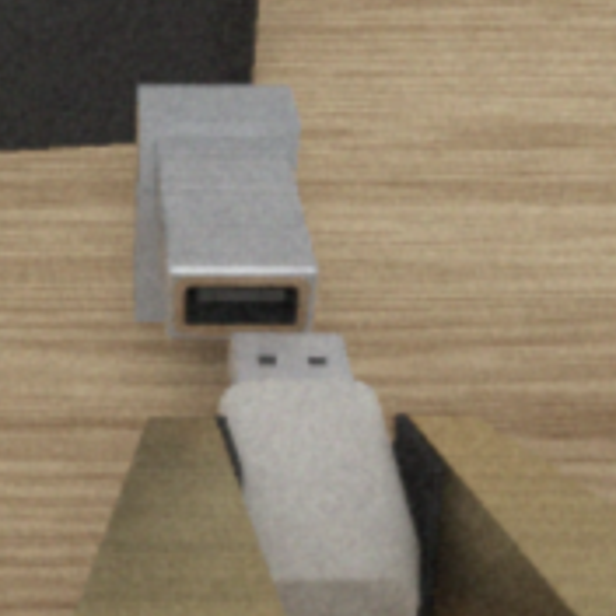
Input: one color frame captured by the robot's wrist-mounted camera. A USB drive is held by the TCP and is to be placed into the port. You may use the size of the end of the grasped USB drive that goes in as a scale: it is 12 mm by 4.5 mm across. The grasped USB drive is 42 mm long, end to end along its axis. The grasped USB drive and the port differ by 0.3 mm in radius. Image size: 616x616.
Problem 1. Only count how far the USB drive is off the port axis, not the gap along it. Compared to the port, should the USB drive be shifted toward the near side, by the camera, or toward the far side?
Toward the near side, 4 mm.
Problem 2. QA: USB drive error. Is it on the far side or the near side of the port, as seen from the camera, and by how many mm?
Far side, 4 mm
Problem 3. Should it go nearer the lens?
Yes
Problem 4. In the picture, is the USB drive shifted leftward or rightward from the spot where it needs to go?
It's shifted rightward.
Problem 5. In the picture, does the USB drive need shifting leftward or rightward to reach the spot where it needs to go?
It needs shifting leftward.
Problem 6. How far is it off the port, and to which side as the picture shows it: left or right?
4 mm to the right
